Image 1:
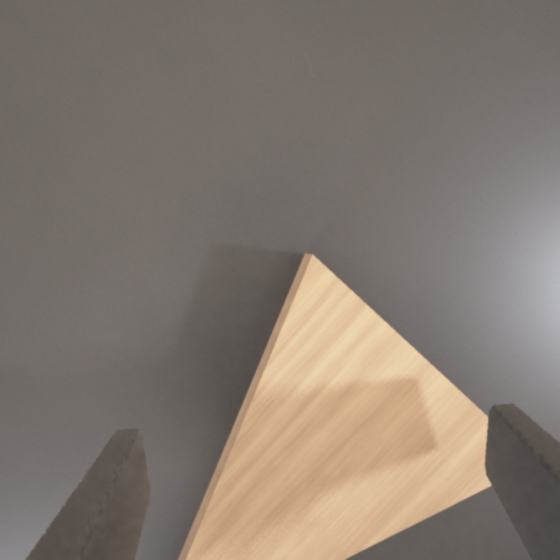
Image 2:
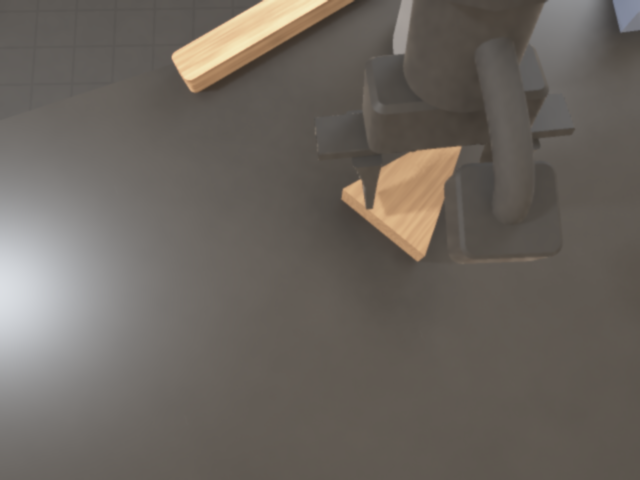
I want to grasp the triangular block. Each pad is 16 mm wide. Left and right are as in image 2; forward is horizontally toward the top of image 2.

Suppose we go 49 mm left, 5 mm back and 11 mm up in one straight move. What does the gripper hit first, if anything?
Nothing
